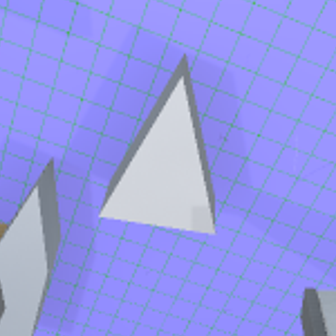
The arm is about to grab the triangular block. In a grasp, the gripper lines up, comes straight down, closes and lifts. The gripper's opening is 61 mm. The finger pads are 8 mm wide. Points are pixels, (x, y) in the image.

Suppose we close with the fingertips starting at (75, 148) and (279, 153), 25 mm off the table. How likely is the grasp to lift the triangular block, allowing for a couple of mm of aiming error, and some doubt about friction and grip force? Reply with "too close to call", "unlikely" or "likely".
unlikely
